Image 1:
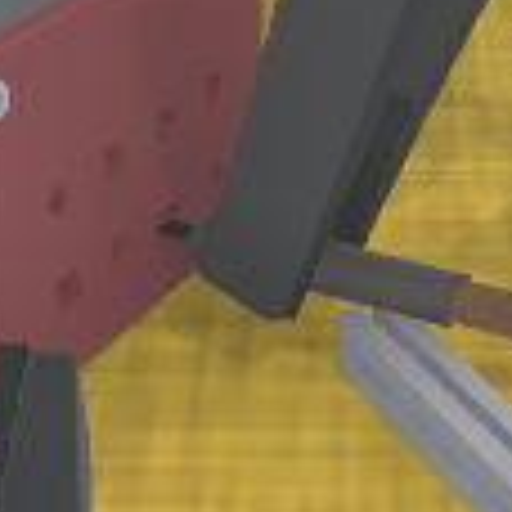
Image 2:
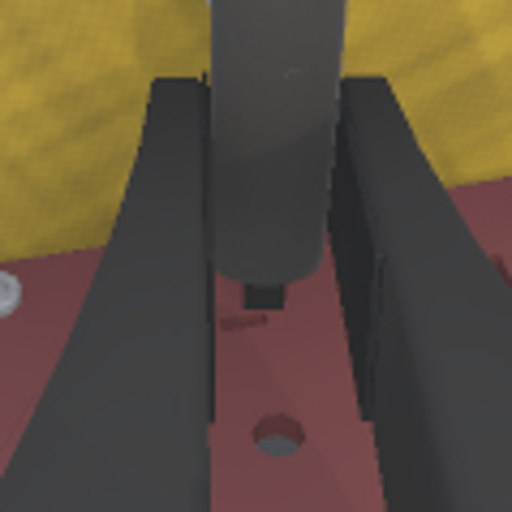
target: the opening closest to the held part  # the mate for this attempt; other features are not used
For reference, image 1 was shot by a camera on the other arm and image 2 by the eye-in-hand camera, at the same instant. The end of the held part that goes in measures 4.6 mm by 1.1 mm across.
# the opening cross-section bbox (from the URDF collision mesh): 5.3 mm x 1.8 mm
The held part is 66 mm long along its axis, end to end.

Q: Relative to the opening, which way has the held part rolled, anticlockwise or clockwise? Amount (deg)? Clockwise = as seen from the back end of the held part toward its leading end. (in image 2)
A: Hard to tell from this view: probably between 32° clockwise and 2° clockwise. A closer look or another angle would help.
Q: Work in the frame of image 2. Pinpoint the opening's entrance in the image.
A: (243, 321)
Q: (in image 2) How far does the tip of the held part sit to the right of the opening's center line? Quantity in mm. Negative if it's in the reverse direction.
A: 2.0
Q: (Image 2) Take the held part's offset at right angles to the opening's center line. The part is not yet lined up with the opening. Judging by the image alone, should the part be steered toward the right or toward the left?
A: Toward the left
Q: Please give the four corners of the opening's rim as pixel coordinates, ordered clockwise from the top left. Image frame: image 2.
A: (218, 319), (264, 311), (268, 323), (221, 332)
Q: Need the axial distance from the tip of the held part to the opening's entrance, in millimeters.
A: 0.2 mm
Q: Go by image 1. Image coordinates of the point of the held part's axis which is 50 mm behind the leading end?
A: (450, 299)
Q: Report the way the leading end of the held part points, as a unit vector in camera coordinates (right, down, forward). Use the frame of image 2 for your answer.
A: [0.05, 0.71, 0.70]
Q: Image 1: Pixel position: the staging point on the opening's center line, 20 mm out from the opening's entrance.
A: (280, 237)
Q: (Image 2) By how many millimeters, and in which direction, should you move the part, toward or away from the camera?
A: 2.2 mm toward the camera
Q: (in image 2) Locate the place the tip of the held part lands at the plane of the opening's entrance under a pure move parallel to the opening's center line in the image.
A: (263, 306)
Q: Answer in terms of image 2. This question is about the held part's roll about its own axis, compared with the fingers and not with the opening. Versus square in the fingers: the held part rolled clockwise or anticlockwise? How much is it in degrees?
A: Unclear from this view: somewhere between 7° clockwise and 24° anticlockwise. I'd look again from closer, or from another side.
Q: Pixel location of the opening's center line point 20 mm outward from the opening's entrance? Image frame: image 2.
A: (248, 193)
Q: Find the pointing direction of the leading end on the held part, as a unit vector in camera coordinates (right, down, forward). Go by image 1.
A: [-0.89, -0.24, 0.40]
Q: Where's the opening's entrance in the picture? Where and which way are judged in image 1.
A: (171, 210)
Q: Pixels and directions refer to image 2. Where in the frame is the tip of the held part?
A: (263, 305)
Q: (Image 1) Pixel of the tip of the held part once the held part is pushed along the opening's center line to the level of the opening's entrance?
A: (163, 226)
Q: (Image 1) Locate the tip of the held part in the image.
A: (164, 226)
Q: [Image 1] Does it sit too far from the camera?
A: No.
